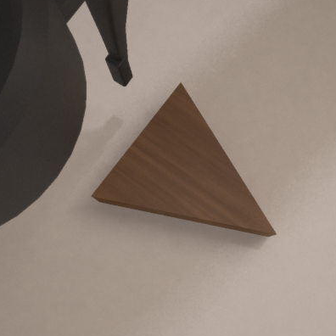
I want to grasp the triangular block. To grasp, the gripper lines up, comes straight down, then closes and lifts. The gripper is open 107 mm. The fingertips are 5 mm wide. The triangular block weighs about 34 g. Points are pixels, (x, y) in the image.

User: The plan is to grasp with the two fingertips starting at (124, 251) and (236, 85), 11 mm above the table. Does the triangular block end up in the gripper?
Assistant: Yes
